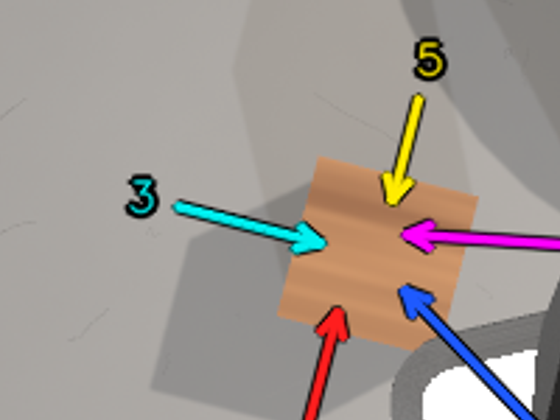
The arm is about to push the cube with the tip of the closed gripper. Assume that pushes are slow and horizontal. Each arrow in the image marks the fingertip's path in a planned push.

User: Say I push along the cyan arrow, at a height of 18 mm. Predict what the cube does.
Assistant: It slides along with almost no turn.
